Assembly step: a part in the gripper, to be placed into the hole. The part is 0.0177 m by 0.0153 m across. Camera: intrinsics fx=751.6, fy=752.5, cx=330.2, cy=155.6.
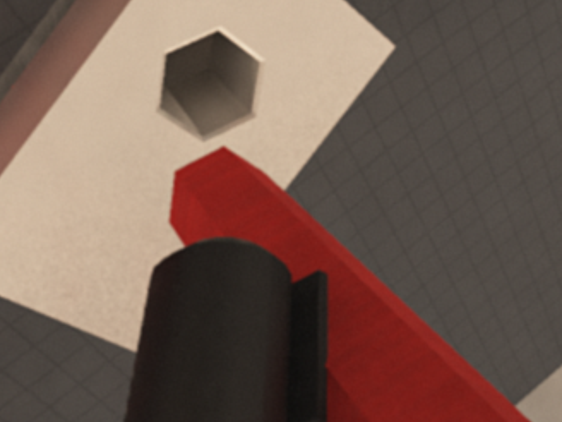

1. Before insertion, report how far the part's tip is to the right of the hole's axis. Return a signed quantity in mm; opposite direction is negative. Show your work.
Leading end at (215, 193), hole at (211, 85)
Gap along the axis ≈ 18.9 mm
Pushed straight in, it lands at (186, 151)
Its miss has a component of 29.9 px to the left
Scale that way ≈ 5.34 px/mm
Offset = 29.9 / 5.34 = 5.6 mm
Answer: -5.6
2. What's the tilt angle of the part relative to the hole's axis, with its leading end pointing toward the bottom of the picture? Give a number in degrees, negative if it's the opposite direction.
3
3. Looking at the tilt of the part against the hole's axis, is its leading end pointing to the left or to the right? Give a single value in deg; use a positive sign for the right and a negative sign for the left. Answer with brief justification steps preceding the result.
Leading end at (215, 193)
50 mm back along its center line: (354, 358)
If it were straight, that would be at (340, 383)
The difference has a component of 14.2 px to the right
At about 8.53 px/mm, that's 14.2 / 8.53 = 1.7 mm
Its tail end leans asin(1.7 / 50) = 2° that way, so its leading end points to the left
Answer: -2
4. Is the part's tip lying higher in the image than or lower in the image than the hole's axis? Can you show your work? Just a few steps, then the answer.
Leading end at (215, 193), hole at (211, 85)
Gap along the axis ≈ 18.9 mm
Pushed straight in, it lands at (186, 151)
Its miss has a component of 61.3 px toward the bottom of the picture
Scale that way ≈ 5.04 px/mm
Offset = 61.3 / 5.04 = 12.2 mm
Answer: Lower
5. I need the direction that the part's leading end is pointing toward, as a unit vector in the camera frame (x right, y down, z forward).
[-0.44, -0.32, 0.84]
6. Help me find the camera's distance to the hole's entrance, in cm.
14.0 cm
